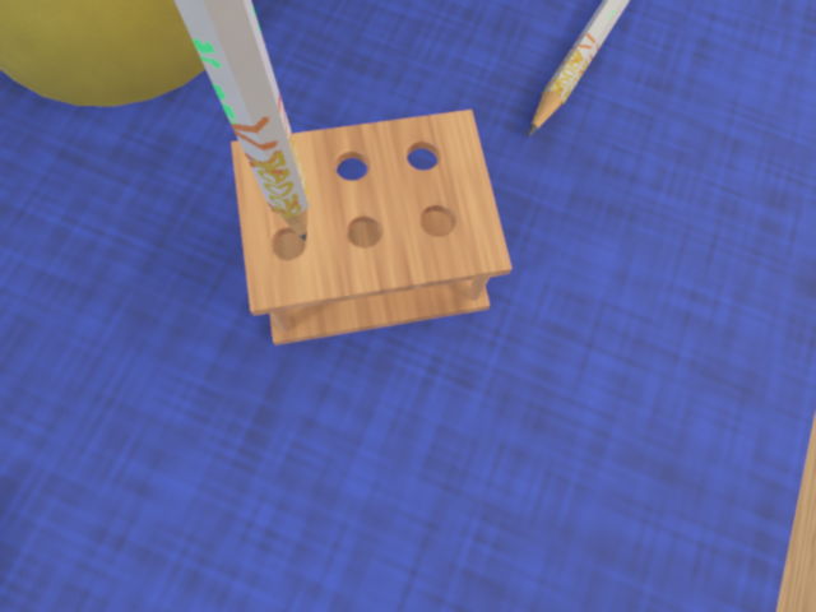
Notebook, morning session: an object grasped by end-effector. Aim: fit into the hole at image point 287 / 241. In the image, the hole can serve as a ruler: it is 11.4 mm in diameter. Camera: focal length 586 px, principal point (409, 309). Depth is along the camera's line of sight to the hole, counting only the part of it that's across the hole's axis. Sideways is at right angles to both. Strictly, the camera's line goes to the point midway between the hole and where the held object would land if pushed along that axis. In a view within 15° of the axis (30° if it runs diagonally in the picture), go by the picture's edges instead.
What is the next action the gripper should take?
Shift the object 5.1 mm left and 13.9 mm away from the camera. Then guide it straight in.
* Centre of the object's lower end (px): (304, 238)
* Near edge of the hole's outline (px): (293, 257)
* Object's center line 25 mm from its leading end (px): (288, 194)
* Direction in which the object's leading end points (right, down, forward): [-0.01, 0.31, 0.95]
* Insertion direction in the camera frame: [-0.05, 0.29, 0.96]
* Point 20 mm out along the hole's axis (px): (277, 214)
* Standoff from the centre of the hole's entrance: 28.4 mm
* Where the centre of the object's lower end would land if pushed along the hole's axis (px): (315, 274)
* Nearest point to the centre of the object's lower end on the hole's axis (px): (272, 201)
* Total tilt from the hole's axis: 2.3°
